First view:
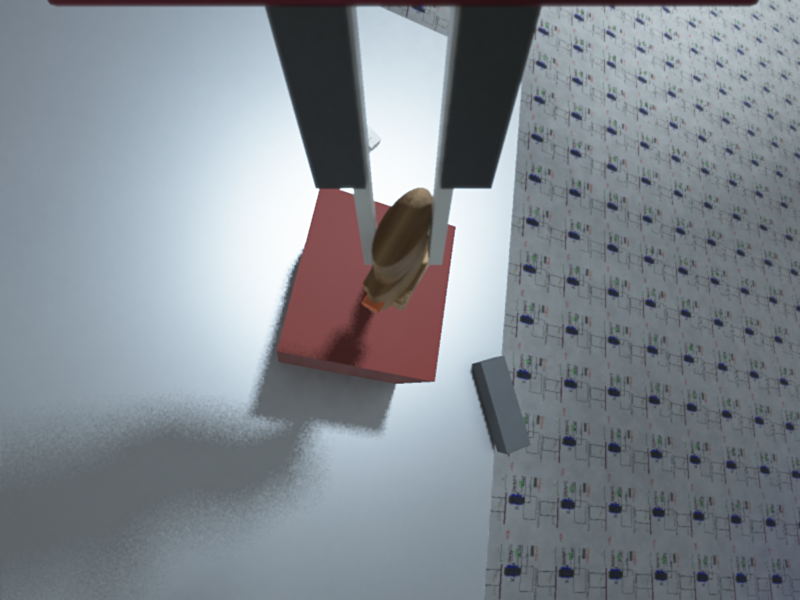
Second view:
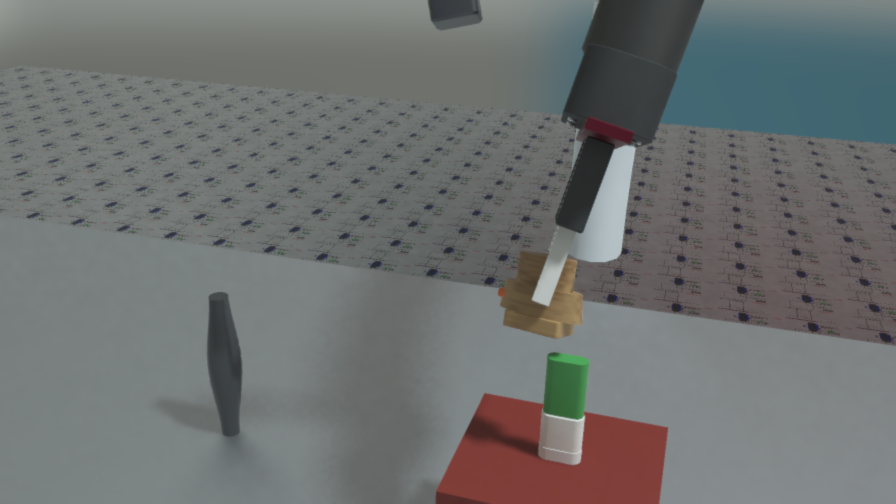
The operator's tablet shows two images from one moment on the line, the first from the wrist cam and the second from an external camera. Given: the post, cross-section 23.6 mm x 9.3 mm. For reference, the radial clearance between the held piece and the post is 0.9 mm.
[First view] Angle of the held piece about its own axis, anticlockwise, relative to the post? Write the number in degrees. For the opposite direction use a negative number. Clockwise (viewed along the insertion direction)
-20
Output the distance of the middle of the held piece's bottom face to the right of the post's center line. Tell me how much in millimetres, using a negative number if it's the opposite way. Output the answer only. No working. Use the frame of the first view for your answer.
-8
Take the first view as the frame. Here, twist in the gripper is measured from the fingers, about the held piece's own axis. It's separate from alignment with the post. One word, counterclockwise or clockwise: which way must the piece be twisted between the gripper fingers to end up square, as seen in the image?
counterclockwise
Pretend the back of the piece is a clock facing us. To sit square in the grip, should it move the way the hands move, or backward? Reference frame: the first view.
It should move backward, 29°.
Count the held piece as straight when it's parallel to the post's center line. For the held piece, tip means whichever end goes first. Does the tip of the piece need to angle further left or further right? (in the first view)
Further left
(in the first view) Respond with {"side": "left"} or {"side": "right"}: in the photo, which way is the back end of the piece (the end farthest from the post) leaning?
{"side": "left"}
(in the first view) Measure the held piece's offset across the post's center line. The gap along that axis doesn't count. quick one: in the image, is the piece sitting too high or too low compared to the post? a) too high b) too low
b
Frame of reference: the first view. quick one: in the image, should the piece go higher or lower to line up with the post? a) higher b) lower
a
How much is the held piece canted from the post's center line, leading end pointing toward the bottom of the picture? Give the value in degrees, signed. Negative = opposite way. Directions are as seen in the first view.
4
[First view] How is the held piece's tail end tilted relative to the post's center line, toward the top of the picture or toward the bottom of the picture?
Up
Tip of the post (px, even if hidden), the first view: [408, 245]
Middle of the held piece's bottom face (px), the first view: [401, 270]
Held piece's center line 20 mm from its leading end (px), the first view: [402, 252]
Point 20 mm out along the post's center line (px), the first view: [421, 229]
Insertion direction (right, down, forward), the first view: [-0.31, 0.21, 0.93]
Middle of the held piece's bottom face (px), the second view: [537, 329]
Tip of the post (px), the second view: [568, 358]
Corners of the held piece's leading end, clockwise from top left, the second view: [501, 325], [520, 321], [573, 334], [556, 339]
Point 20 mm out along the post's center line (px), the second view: [571, 326]
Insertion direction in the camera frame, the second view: [-0.02, 0.92, 0.40]
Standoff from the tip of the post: 12 mm
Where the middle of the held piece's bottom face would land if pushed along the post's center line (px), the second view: [536, 349]
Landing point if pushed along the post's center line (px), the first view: [393, 277]
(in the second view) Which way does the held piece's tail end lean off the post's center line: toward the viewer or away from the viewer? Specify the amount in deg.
17° away
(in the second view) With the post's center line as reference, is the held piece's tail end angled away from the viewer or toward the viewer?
Away
